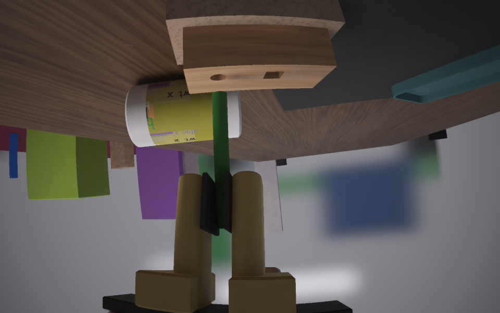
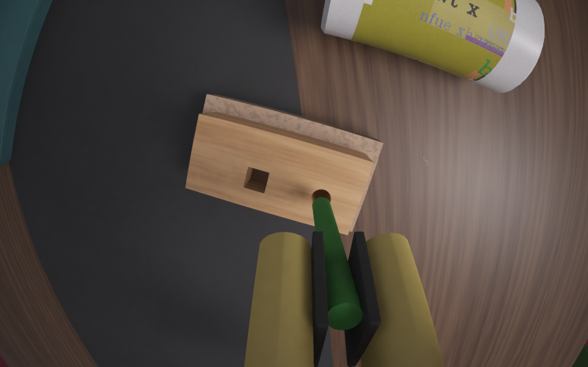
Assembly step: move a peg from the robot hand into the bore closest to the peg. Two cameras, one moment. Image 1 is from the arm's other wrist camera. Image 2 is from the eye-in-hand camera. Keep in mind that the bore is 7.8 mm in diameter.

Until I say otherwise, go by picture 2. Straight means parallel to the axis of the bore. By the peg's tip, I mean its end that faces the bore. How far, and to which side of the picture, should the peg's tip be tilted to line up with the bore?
3° to the right
